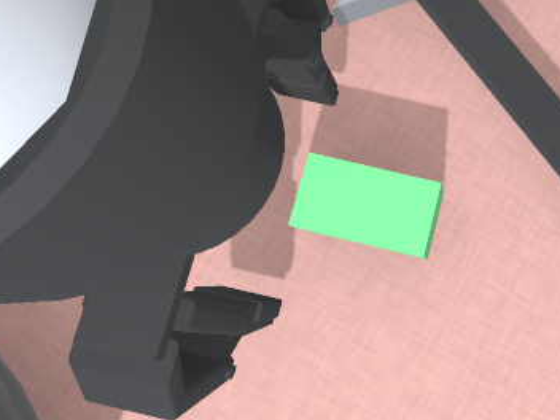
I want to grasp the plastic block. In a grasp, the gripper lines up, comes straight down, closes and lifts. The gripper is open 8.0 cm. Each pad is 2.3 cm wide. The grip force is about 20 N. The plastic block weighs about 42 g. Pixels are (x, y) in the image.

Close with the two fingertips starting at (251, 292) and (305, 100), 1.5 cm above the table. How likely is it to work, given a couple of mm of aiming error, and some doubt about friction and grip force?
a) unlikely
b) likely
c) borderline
c
